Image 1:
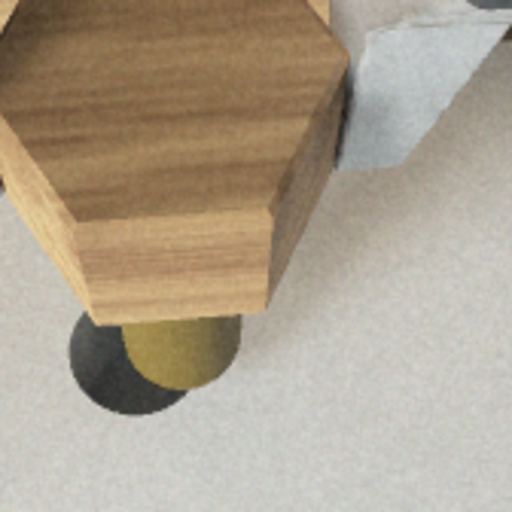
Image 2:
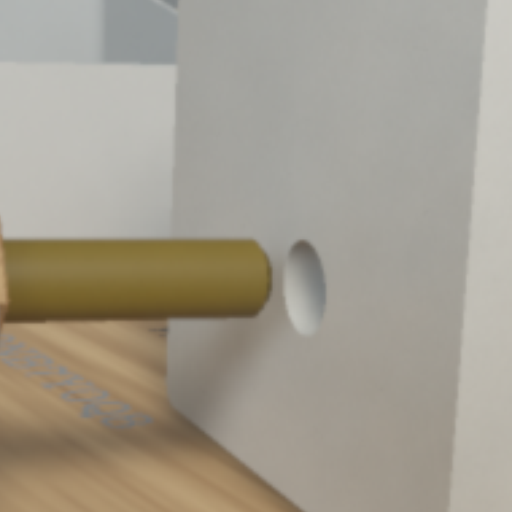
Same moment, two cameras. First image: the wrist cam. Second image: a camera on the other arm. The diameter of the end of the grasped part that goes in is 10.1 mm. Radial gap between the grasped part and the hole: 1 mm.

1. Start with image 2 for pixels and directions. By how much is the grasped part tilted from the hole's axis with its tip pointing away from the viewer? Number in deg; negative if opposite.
0.8

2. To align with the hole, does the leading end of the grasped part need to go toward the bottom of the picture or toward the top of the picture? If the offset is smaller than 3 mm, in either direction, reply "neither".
neither

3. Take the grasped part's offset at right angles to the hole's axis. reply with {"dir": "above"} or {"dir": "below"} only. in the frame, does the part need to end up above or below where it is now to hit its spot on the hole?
{"dir": "below"}

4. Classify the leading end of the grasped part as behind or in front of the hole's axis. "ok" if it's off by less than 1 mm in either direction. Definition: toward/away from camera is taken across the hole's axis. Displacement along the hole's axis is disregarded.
behind

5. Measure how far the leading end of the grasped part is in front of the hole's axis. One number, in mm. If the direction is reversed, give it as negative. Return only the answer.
-4

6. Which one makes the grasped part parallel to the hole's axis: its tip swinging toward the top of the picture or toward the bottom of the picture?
up
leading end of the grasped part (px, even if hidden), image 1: [182, 337]
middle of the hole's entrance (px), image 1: [136, 350]
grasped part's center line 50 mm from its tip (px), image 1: [162, 96]
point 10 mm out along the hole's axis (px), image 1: [130, 312]
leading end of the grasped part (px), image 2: [260, 278]
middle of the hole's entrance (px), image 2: [304, 288]
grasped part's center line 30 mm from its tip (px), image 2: [31, 280]
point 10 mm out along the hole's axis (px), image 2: [231, 293]
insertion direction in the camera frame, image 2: [0.89, -0.07, 0.46]
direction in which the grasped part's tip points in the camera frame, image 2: [0.88, -0.02, 0.47]
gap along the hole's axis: 4 mm
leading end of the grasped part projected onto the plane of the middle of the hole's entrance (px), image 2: [290, 276]
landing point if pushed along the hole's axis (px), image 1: [184, 352]

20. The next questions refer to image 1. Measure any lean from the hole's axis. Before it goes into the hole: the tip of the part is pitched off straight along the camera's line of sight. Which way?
Away from the lens

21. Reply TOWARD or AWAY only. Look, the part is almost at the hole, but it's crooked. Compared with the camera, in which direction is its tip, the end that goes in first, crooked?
AWAY
